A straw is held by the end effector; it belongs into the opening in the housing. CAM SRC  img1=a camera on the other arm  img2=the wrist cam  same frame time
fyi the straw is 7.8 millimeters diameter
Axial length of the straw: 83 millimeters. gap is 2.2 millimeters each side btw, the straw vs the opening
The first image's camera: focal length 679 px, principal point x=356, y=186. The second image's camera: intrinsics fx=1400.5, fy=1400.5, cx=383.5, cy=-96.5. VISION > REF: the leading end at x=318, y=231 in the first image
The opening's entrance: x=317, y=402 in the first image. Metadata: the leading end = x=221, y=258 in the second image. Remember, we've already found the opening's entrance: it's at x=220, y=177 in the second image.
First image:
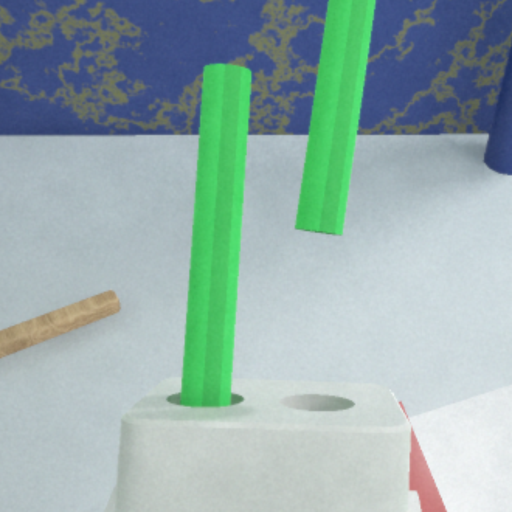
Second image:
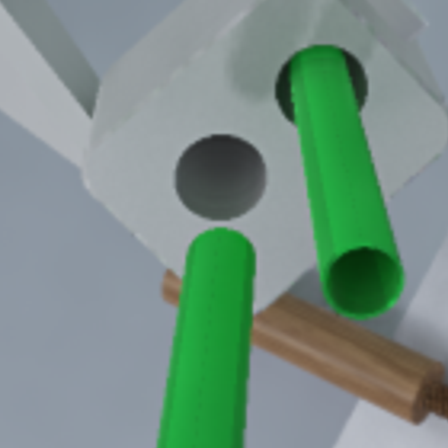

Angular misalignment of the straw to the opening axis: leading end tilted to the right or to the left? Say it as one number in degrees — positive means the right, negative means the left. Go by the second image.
3
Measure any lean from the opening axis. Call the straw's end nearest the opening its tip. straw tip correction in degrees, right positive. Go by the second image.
-3
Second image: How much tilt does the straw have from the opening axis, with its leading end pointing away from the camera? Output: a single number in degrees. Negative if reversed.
-4
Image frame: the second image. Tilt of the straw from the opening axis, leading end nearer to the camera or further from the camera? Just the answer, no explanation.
nearer
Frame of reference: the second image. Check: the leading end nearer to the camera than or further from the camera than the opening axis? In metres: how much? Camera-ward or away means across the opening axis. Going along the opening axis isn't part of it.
0.0019 m nearer
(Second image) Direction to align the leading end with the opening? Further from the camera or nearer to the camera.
further
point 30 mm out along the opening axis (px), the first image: x=327, y=216
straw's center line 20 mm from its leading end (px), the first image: x=335, y=112
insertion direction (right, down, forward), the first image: [-0.05, 0.99, -0.10]
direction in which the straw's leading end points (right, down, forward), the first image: [-0.14, 0.98, -0.11]
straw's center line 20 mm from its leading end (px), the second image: x=209, y=364
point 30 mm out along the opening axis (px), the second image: x=221, y=285
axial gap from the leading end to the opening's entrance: 0.0274 m
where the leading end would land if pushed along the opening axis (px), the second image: x=220, y=164
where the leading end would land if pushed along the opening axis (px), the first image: x=309, y=404
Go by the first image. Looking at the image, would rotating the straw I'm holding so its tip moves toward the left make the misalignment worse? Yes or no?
Yes
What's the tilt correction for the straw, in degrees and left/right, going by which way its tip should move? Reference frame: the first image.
5° right
